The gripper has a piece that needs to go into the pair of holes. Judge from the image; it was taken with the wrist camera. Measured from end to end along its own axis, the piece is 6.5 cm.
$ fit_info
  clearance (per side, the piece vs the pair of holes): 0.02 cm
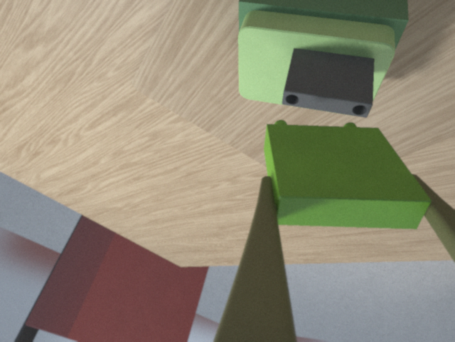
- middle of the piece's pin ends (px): (314, 126)
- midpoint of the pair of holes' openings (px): (325, 104)
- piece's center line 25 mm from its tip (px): (325, 152)
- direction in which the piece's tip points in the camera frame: [0.01, -0.59, 0.81]
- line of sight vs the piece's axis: 31°
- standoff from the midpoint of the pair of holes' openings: 16 mm
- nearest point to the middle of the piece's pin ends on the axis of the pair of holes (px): (322, 126)
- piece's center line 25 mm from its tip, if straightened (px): (308, 165)

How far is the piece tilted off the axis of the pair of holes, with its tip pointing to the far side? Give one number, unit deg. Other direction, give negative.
21

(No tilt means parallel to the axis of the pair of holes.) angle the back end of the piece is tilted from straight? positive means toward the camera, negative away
+21°

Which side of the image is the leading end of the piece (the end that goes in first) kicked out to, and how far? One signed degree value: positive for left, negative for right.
16°

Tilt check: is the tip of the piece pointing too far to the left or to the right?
left

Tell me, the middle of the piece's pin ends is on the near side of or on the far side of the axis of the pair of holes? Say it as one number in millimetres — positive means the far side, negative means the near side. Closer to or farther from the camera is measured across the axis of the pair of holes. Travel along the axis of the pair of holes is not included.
0

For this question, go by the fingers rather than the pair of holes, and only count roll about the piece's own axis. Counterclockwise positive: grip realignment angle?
+3°

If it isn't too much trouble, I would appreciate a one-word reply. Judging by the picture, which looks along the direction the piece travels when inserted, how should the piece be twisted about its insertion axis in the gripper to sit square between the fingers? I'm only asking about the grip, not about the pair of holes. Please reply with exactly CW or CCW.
CCW
